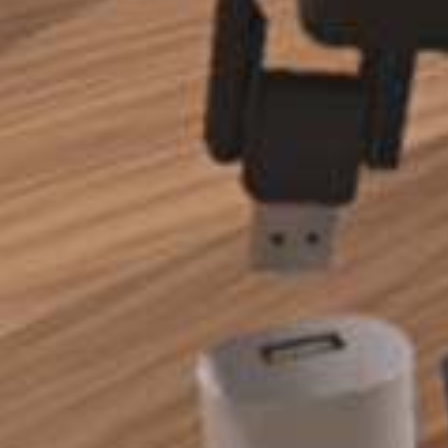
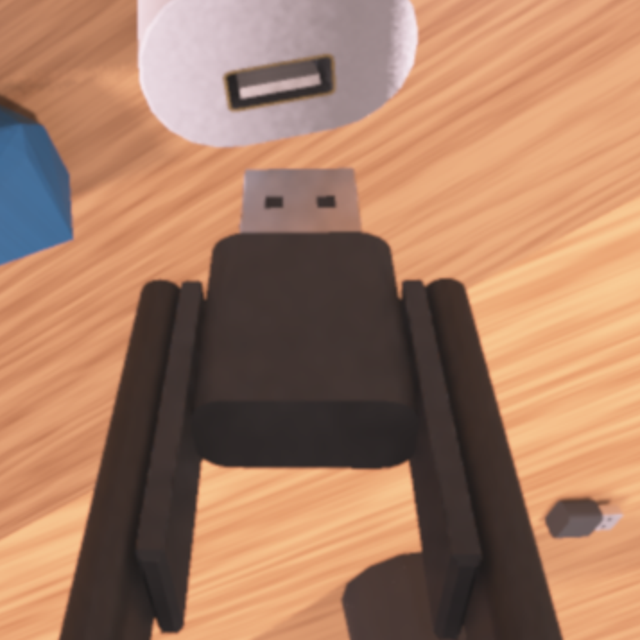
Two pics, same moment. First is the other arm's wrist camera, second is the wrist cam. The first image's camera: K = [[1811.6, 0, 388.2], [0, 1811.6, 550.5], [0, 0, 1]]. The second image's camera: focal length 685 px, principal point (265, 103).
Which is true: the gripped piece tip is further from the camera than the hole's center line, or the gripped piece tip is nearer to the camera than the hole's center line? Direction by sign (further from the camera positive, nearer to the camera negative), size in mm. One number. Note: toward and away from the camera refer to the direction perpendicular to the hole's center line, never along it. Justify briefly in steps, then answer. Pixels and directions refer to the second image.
The second image: tip at (299, 183), hole at (280, 83)
The first image: tip at (287, 266), hole at (301, 347)
Let g be the gap along the axis, d the offset away from the second image's camera, and s the offset to the right in the second image
s ≈ -1.5 mm
In the second image it looks 11.1 mm out along the axis: 0.53 g + 0.85 d + 0.02 s = 11.1
In the first image it looks 12.3 mm out along the axis: 0.86 g + 0.47 d - 0.21 s = 12.3
Solving: g = 10.3 mm, d = 6.7 mm
Answer: 6.7
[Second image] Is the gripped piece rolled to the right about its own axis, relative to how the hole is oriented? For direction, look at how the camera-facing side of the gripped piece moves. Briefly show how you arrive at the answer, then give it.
Across its tip, its midline runs from (245, 183) to (354, 182)
Matched to the hole, that would run from (245, 186) to (354, 179)
So it's rolled about 4° to the right
Answer: Yes
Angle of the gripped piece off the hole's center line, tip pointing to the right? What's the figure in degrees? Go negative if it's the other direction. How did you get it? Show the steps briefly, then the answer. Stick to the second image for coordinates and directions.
Tip at (299, 183)
20 mm back along its center line: (302, 333)
If it were straight, that would be at (346, 328)
The difference has a component of 43.0 px to the left
At about 11.63 px/mm, that's 43.0 / 11.63 = 3.7 mm
Its rear end leans asin(3.7 / 20) = 11° that way, so its tip points to the right
Answer: 11
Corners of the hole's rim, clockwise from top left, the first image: (257, 347), (335, 332), (345, 347), (266, 363)
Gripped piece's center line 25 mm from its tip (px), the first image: (308, 109)
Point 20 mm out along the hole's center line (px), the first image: (293, 229)
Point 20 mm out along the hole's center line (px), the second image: (318, 191)
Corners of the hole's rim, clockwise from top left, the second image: (225, 74), (331, 55), (333, 91), (231, 110)
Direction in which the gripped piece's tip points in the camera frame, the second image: [0.03, -0.55, 0.84]
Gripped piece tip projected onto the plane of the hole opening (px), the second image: (282, 130)
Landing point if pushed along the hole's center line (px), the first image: (291, 325)
